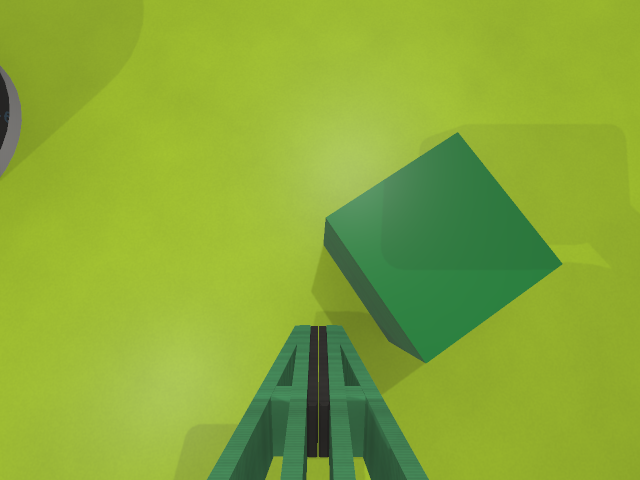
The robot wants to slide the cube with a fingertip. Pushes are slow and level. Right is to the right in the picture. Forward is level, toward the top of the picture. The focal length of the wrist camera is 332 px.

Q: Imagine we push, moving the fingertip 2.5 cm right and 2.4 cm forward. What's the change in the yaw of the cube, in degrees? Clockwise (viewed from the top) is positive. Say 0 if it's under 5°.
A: 0
